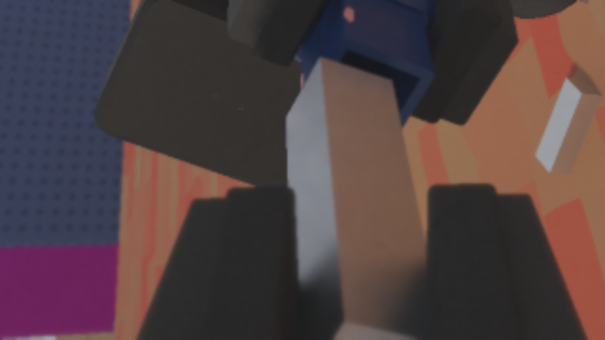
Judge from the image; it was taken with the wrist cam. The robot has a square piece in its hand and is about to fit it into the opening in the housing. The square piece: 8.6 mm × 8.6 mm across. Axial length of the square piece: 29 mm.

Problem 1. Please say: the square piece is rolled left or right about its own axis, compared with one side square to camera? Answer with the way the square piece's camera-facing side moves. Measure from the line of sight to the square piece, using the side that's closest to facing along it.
Right
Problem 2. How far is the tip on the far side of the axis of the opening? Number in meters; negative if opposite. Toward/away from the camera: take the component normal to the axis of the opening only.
-0.0013
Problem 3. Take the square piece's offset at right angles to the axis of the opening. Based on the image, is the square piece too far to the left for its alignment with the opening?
Yes
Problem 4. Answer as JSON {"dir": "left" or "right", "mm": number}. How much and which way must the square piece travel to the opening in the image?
{"dir": "right", "mm": 3.0}
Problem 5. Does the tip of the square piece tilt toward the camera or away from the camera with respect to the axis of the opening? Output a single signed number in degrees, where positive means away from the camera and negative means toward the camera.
-2
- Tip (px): (338, 99)
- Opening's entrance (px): (366, 94)
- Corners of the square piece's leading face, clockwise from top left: (320, 56), (391, 80), (356, 139), (285, 117)
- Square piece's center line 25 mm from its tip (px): (364, 319)
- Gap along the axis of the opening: 0.0020 m
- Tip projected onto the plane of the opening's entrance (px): (338, 86)
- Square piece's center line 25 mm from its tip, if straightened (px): (340, 313)
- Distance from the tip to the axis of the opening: 0.0032 m
